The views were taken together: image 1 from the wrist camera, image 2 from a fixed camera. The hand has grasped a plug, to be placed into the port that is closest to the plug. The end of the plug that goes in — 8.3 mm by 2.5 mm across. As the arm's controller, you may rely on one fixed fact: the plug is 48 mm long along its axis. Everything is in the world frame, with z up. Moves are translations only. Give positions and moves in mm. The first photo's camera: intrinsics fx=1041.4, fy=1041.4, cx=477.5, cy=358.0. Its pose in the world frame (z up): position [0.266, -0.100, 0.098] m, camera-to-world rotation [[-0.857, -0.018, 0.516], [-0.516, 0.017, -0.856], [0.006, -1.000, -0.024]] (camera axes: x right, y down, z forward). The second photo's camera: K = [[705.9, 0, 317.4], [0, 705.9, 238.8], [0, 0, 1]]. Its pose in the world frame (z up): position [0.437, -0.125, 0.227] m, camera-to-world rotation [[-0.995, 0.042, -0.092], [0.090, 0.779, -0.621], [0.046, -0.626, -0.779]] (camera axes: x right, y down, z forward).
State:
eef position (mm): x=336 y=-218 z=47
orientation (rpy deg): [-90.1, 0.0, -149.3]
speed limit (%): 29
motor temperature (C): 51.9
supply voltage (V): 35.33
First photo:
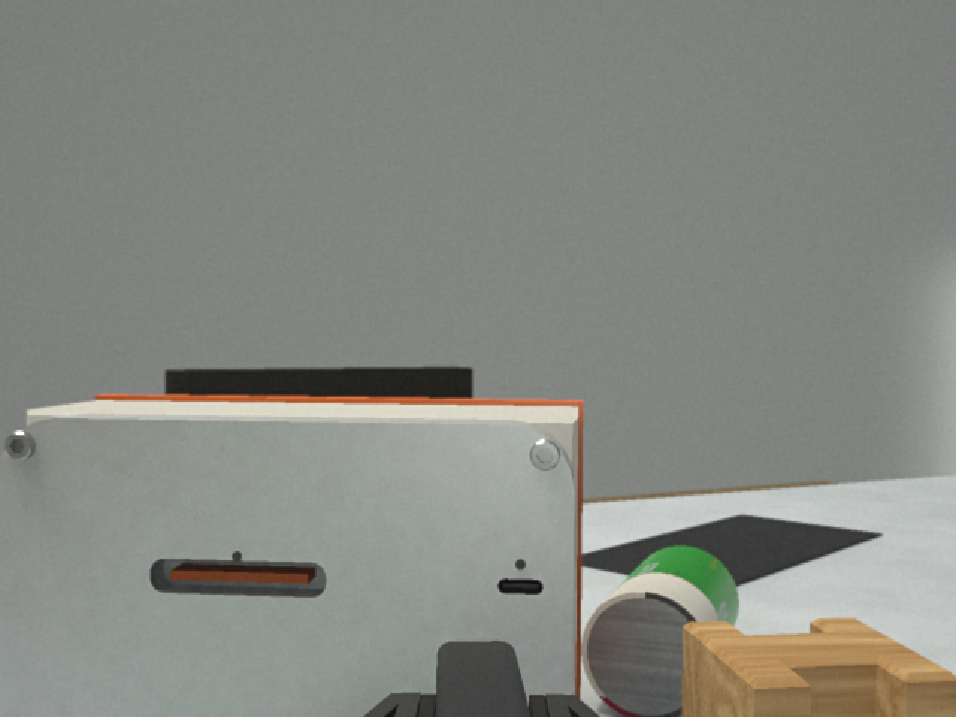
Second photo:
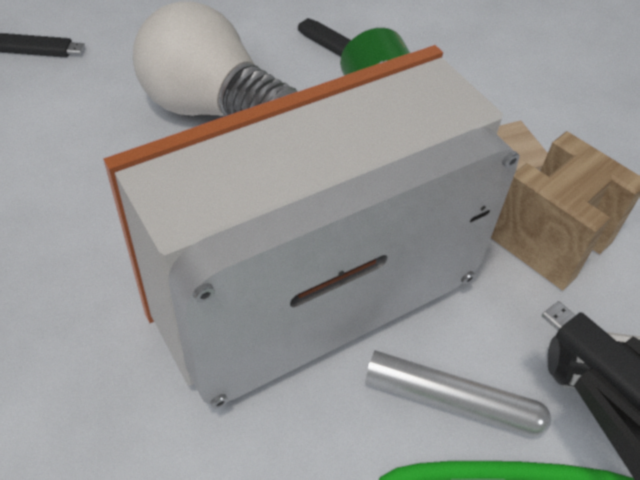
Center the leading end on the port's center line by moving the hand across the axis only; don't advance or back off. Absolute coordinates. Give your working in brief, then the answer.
Now at x=336 y=-218 z=47
Move by x=-4 y=-2 z=0
x: 336 - 4 = 332
y: -218 - 2 = -220
z: 47 + 0 = 47
Answer: x=332 y=-220 z=47
